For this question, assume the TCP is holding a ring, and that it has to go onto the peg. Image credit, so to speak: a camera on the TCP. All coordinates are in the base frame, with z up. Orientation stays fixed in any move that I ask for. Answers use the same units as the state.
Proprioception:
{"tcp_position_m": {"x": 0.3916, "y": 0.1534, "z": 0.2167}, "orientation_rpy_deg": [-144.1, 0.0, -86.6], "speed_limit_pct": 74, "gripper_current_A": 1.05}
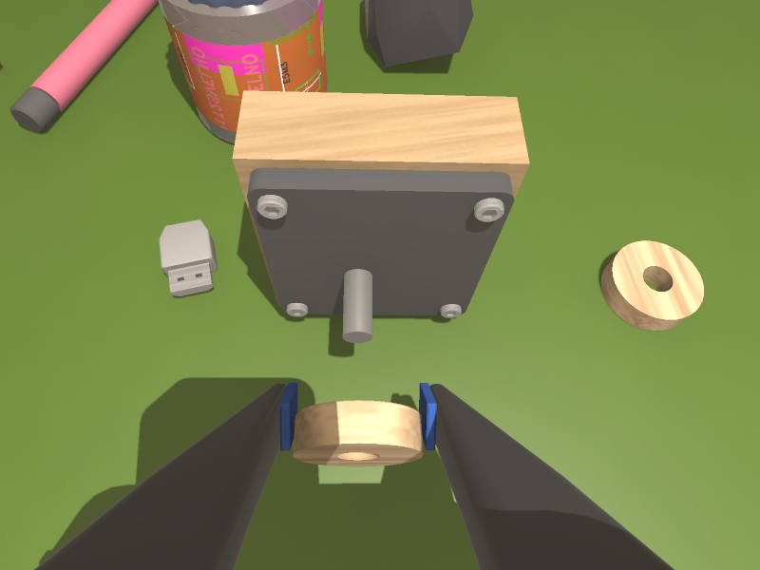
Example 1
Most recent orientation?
[-144.1, 0.0, -86.6]
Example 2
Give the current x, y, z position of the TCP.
{"x": 0.3916, "y": 0.1534, "z": 0.2167}
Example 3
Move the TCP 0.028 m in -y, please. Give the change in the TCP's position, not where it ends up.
{"x": 0.0000, "y": -0.0280, "z": 0.0000}
